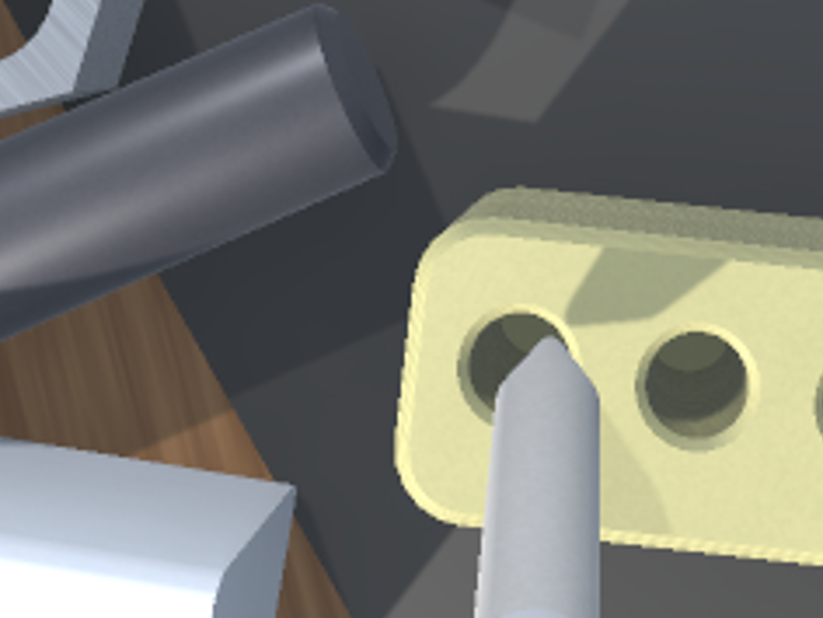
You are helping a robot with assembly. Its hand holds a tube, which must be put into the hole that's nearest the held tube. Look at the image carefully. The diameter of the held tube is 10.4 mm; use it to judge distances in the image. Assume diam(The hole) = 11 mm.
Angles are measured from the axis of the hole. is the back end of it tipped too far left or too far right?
right
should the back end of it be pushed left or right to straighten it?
left
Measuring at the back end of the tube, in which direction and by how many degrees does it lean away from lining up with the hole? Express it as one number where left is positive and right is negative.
-2°
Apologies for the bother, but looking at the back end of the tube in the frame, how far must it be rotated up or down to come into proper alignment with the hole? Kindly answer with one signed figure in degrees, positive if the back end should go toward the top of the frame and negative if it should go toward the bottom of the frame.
+26°
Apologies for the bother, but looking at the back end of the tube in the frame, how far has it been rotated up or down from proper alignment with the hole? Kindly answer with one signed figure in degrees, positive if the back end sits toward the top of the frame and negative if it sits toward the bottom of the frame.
-26°
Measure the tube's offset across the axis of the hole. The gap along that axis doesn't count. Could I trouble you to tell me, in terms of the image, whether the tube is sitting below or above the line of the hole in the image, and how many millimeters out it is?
Above, 2.6 mm
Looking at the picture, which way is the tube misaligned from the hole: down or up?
Up
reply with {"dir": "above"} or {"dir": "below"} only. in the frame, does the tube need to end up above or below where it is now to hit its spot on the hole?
{"dir": "below"}
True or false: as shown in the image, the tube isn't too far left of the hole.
True
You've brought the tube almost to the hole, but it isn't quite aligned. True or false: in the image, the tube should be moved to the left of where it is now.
True
